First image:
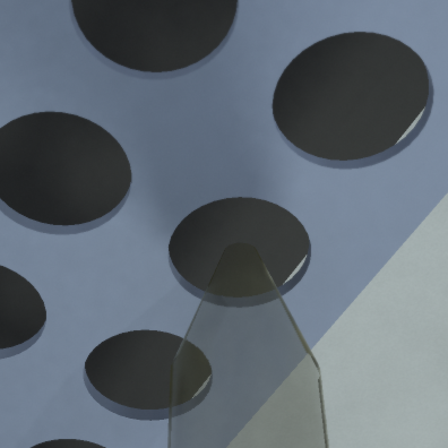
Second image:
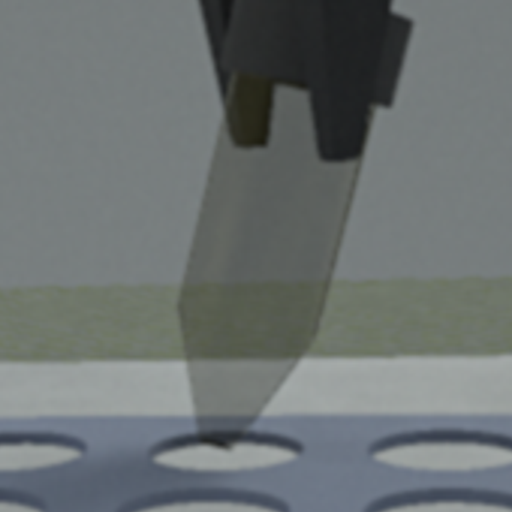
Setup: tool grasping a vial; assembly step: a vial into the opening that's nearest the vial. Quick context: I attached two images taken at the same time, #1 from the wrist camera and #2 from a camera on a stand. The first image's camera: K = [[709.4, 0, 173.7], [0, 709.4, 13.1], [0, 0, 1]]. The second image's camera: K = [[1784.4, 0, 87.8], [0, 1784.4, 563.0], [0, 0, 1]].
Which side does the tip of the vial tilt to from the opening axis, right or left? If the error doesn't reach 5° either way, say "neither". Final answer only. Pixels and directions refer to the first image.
neither
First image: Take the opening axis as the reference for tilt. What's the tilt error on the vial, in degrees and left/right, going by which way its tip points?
3° right
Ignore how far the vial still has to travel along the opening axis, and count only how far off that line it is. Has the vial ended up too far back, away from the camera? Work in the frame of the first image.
No
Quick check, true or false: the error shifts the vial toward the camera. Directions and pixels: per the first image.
True
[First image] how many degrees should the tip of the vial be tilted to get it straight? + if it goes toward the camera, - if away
-16°
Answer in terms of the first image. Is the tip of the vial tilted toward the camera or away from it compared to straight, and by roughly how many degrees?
Toward the camera, 16°
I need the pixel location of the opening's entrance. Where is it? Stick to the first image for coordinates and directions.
[239, 254]
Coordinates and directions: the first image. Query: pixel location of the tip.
[240, 251]
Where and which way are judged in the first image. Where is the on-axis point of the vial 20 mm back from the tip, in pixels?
[244, 363]
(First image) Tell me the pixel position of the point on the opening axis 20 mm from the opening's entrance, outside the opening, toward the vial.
[247, 345]
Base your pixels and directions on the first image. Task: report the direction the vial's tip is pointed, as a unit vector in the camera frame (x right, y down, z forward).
[0.04, -0.65, 0.76]
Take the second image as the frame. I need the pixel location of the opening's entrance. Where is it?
[225, 449]
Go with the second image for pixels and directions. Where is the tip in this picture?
[216, 444]
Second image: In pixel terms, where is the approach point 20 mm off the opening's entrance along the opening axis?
[222, 332]
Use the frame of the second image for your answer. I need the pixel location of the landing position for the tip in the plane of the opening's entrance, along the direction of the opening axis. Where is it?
[216, 450]
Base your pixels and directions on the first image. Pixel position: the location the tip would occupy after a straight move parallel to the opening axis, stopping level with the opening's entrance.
[240, 247]
